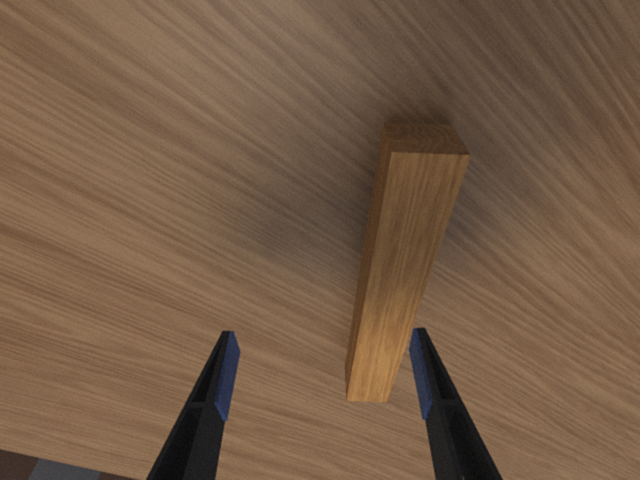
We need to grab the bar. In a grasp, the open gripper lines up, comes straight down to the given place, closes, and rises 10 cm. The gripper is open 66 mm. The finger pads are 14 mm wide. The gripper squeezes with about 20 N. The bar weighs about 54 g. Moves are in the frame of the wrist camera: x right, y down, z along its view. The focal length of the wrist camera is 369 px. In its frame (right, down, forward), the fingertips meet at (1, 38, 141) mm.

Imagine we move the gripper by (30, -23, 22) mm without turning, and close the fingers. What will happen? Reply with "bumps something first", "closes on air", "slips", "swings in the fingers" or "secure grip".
secure grip
